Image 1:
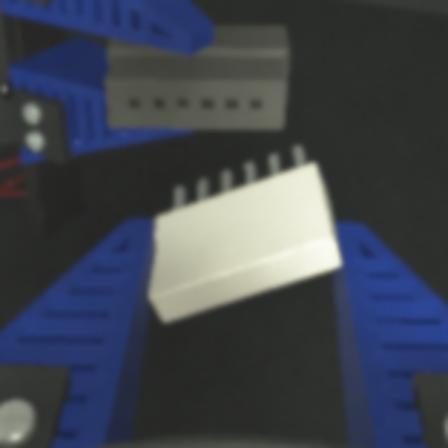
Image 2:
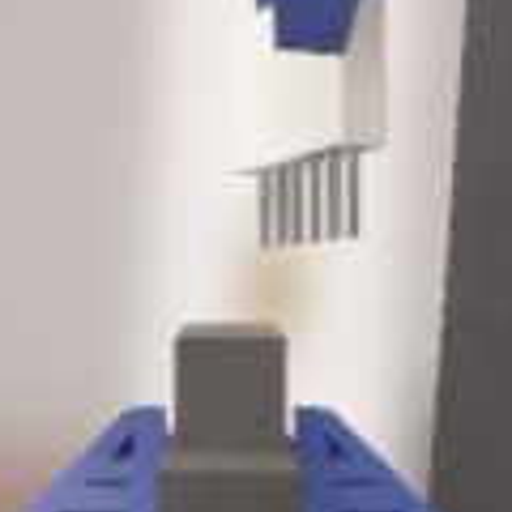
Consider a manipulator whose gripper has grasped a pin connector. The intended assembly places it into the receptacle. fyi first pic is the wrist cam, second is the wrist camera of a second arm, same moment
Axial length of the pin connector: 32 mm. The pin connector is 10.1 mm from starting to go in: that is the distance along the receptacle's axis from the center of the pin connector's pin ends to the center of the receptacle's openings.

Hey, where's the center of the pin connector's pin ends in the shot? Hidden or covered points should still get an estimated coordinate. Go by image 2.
(304, 244)
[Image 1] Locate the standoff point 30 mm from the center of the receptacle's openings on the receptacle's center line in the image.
(187, 188)
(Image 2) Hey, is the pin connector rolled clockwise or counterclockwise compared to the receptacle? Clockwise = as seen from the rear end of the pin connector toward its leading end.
Counterclockwise
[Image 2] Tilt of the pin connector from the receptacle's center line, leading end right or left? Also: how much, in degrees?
0 deg
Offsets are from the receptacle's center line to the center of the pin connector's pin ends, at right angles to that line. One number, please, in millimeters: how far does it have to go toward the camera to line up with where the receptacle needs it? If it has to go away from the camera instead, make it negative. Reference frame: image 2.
+9.4 mm
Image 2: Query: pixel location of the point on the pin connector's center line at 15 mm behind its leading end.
(304, 127)
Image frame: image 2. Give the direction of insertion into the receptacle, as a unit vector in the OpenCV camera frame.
[0.00, 1.00, -0.10]
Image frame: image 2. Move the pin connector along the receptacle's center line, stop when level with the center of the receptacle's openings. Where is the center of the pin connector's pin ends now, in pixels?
(304, 325)
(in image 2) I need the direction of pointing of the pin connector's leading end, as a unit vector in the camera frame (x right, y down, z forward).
[-0.01, 0.99, -0.13]
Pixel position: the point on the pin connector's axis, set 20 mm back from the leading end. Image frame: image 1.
(242, 234)
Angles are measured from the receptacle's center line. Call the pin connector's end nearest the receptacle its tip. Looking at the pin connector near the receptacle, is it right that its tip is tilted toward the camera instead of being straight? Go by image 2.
Yes
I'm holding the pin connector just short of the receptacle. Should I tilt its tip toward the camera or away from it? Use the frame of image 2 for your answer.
Away from the camera.
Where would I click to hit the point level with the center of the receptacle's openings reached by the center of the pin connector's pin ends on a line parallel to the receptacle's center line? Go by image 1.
(238, 143)
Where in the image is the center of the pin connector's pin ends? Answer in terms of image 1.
(238, 170)
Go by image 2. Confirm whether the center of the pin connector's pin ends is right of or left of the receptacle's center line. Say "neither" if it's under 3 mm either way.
Right
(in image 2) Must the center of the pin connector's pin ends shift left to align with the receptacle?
Yes
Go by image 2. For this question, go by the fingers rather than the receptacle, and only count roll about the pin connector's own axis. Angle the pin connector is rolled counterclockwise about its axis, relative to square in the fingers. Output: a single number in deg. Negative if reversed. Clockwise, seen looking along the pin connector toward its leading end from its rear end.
22
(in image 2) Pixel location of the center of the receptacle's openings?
(229, 328)
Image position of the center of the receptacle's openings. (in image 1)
(195, 104)
